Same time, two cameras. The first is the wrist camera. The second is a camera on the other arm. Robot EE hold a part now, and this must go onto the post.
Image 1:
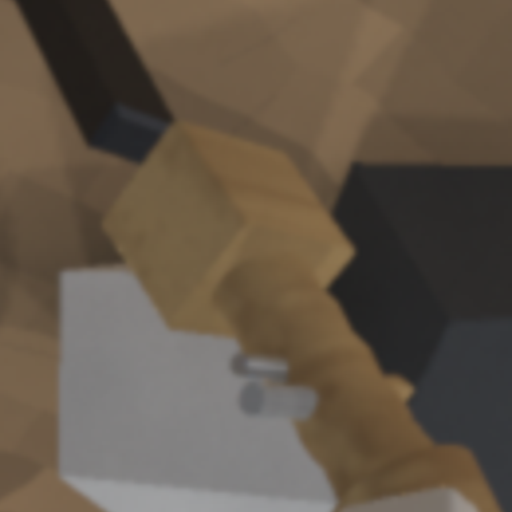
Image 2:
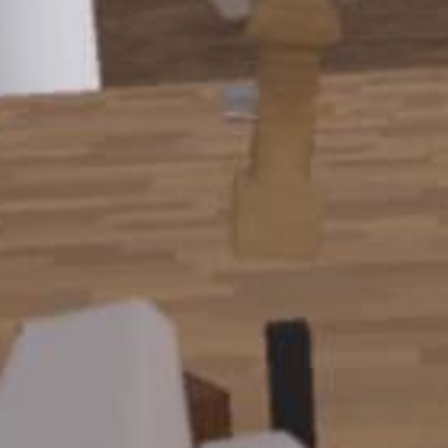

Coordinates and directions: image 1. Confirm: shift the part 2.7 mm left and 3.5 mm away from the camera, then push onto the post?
Not yet. Tilt the part's tail end 5 degrees left and 7 degrees towards the camera, pivoting on its leading end. Then make that move, and slide it straight on.
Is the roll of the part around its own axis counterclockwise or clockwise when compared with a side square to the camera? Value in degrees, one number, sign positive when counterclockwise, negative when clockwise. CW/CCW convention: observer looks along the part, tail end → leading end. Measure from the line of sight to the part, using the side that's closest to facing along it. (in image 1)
+30
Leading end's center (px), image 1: (195, 187)
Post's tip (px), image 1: (136, 142)
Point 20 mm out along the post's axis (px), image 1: (218, 296)
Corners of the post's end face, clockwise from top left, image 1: (120, 117), (171, 136), (151, 166), (100, 148)
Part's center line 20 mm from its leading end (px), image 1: (313, 363)
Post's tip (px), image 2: (287, 323)
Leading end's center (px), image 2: (271, 249)
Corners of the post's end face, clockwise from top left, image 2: (268, 321), (302, 318), (305, 325), (271, 329)
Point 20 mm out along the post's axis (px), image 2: (280, 203)
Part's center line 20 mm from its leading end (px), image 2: (283, 126)
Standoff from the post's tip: 11.4 mm
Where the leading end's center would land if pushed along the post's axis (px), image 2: (275, 316)
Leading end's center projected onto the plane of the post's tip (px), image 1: (148, 101)
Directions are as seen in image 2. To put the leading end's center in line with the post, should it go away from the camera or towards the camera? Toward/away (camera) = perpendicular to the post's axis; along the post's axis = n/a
Towards
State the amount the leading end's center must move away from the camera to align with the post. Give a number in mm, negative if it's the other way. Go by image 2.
-4.0
